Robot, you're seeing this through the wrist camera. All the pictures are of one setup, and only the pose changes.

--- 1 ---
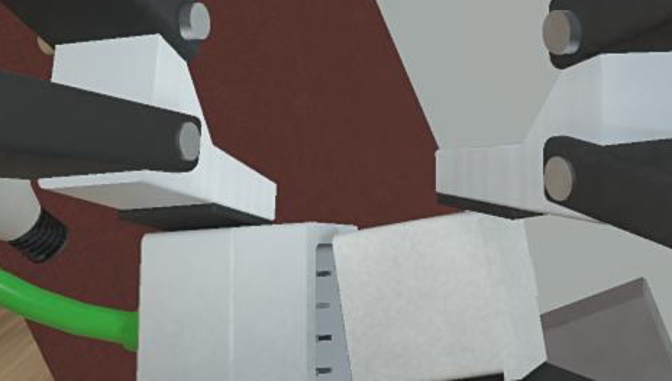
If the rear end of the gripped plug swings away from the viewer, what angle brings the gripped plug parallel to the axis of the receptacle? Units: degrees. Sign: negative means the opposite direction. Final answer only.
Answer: +4
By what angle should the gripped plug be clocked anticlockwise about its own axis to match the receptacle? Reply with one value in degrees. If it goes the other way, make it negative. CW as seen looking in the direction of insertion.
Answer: -6
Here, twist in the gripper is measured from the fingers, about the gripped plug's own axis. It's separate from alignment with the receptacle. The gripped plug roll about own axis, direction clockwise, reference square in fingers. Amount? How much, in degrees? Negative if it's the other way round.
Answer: +5
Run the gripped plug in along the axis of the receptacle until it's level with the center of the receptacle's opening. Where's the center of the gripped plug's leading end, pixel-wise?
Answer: (332, 309)
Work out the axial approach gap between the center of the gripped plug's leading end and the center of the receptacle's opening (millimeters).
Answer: 4

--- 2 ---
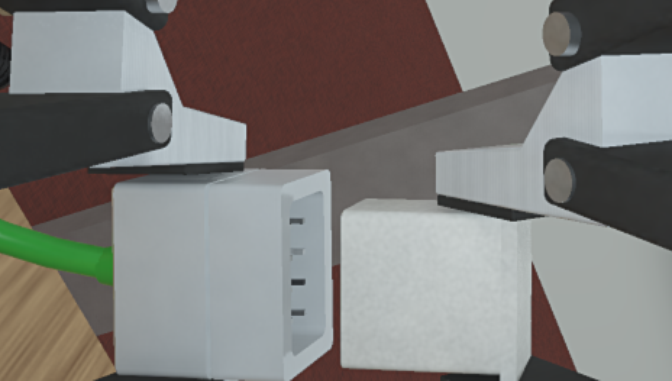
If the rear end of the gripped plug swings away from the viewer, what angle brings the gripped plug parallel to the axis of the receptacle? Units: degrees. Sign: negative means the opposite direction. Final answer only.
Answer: -3
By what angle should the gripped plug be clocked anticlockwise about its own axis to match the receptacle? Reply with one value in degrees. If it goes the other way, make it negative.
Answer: 0
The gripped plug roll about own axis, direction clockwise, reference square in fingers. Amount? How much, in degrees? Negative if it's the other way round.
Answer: 0
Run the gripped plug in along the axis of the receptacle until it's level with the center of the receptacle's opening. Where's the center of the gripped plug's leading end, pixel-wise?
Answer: (292, 278)
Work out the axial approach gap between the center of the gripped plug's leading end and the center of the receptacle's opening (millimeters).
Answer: 8

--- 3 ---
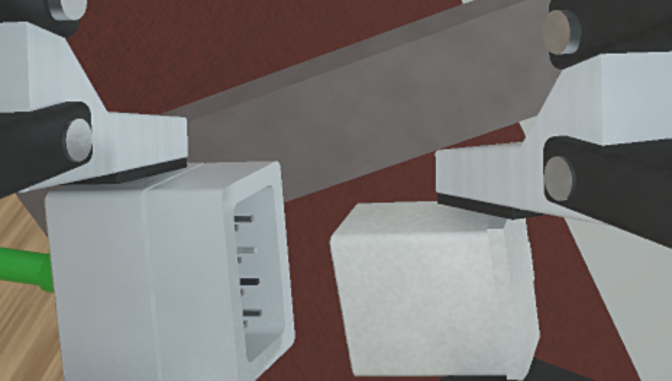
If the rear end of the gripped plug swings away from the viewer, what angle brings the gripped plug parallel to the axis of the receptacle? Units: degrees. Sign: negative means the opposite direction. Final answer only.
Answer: +1
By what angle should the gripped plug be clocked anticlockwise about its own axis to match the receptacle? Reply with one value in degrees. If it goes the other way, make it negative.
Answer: -10
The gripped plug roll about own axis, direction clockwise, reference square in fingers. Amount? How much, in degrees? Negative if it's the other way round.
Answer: -15
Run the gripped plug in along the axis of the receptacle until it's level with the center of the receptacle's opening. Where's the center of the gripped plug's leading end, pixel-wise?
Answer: (275, 288)
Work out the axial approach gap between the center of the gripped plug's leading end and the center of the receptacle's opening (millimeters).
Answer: 11
